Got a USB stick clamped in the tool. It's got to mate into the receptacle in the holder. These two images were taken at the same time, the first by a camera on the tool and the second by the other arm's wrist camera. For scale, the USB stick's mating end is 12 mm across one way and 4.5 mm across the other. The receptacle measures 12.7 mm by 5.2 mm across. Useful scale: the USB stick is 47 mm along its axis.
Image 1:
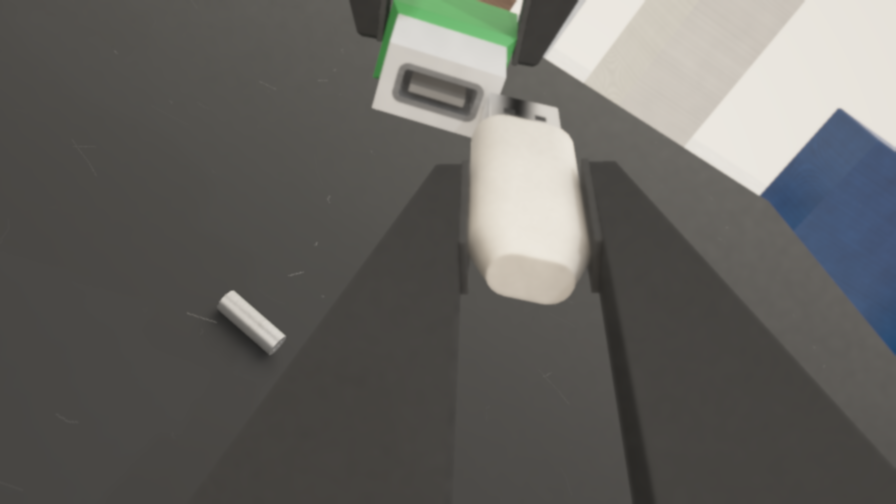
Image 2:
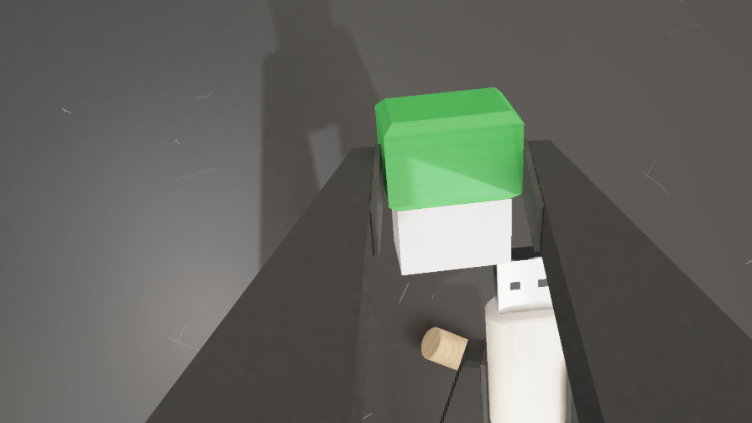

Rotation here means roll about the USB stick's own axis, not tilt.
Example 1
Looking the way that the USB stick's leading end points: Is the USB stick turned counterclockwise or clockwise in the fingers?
Clockwise
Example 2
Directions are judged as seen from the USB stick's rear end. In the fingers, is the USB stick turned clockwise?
Yes
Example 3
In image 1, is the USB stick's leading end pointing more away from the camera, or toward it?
Away
